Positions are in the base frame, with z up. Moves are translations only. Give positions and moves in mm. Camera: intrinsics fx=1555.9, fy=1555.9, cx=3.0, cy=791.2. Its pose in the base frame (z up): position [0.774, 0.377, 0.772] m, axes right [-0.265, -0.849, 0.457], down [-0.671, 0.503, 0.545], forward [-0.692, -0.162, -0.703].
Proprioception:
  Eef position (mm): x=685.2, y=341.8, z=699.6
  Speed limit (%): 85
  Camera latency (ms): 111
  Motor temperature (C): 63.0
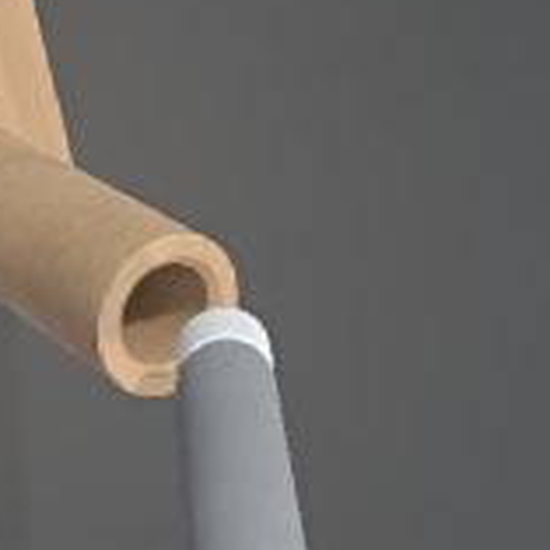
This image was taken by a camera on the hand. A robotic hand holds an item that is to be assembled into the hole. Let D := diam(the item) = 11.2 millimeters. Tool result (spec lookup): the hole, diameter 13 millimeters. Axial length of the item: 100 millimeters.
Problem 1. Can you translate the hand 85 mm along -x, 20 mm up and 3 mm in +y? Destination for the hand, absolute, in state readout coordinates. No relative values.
x=600.2, y=344.8, z=719.6
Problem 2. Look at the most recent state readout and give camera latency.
111 ms
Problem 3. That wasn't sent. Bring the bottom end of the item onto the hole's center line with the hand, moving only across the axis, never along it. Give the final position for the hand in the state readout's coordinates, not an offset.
x=685.5, y=341.9, z=699.6
